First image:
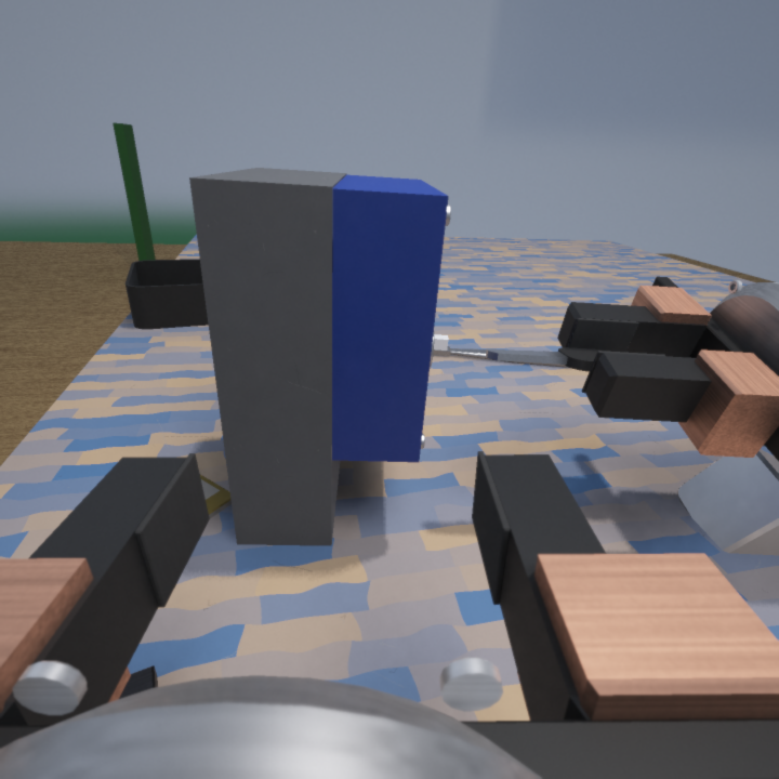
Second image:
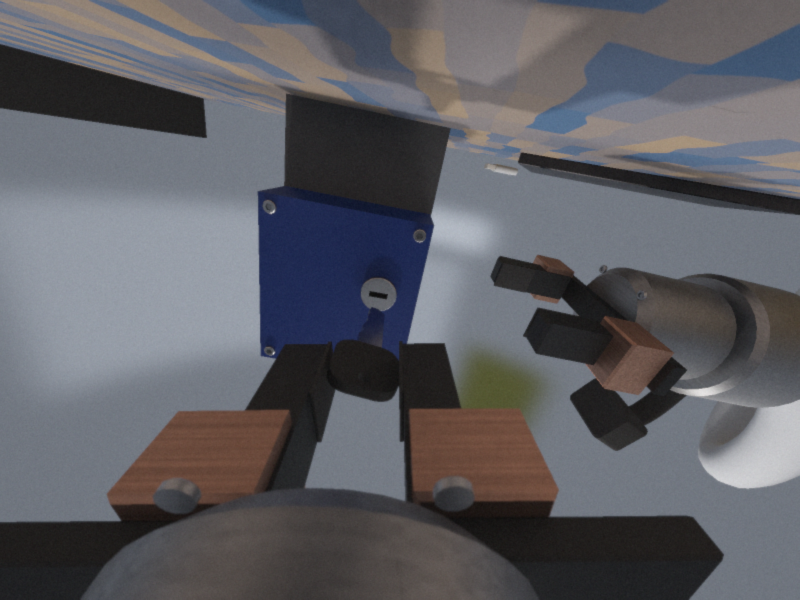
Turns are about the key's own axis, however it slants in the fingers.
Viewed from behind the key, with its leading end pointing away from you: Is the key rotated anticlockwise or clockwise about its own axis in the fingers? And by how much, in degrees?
20° clockwise
